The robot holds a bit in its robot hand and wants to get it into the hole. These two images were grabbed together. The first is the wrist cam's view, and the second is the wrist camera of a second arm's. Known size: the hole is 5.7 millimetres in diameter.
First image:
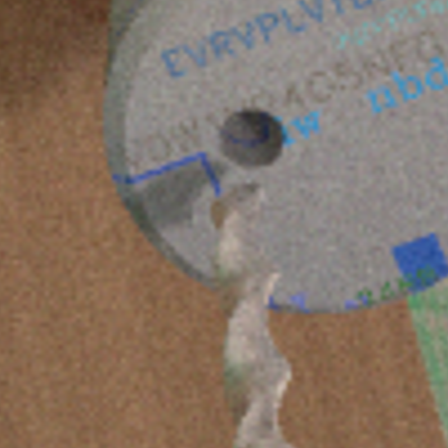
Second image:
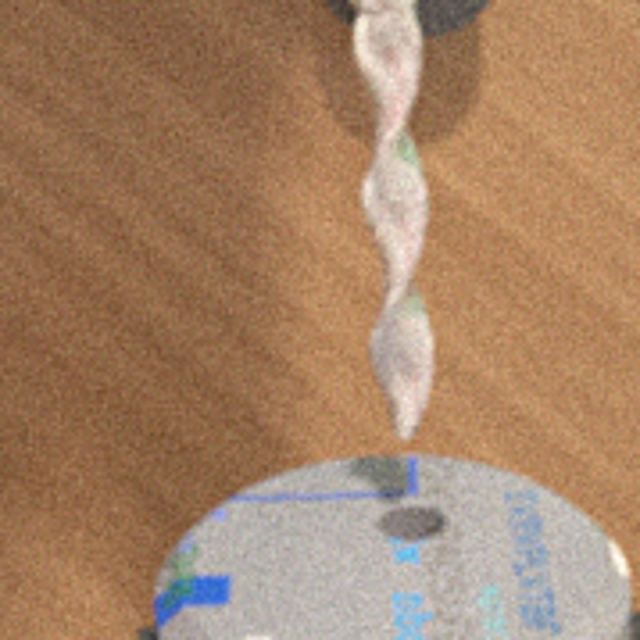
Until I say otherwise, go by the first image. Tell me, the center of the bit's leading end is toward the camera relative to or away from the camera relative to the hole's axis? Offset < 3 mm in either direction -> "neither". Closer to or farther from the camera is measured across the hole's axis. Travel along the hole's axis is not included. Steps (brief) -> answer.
The first image: leading end at (238, 199), hole at (251, 140)
The second image: leading end at (404, 421), hole at (411, 521)
Let g be the gap along the axis, d the offset away from the first image's camera, and s the offset to the right in the first image
s ≈ -1.3 mm
In the first image it looks 4.8 mm out along the axis: 0.48 g + 0.88 d = 4.8
In the second image it looks 8.1 mm out along the axis: 0.86 g + 0.17 d - 0.48 s = 8.1
Solving: g = 8.5 mm, d = 0.8 mm
=> neither
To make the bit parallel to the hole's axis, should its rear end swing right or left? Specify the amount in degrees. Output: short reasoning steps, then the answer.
Leading end at (238, 199)
30 mm back along its center line: (260, 409)
If it were straight, that would be at (245, 409)
The difference has a component of 15.0 px right
At about 13.6 px/mm, that's 15.0 / 13.6 = 1.1 mm
Its rear end leans asin(1.1 / 30) = 2° that way, so its leading end points left
=> Left, 2 degrees
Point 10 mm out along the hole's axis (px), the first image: (253, 199)
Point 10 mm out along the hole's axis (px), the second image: (408, 413)
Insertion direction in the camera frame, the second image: [0.03, 0.96, 0.26]
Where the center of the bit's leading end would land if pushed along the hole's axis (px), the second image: (407, 512)
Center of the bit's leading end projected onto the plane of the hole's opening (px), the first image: (236, 149)
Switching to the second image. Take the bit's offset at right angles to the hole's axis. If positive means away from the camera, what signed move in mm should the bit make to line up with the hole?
-1.5 mm
